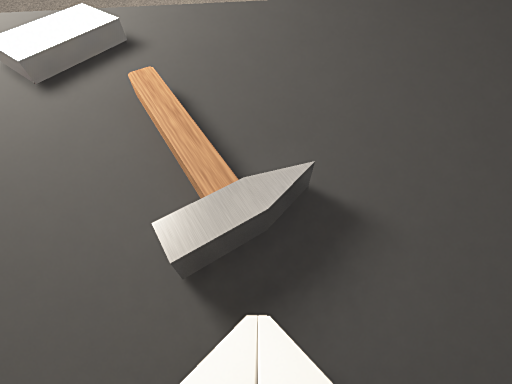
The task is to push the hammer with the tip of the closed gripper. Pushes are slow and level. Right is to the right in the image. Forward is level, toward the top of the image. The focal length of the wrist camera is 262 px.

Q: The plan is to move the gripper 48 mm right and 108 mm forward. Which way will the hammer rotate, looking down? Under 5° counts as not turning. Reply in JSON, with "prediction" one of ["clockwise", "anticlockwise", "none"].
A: {"prediction": "none"}

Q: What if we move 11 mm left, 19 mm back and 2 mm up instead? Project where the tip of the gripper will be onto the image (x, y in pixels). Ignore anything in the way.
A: (229, 373)

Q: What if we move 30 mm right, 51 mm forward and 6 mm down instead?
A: (310, 221)

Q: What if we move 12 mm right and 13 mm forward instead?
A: (283, 287)
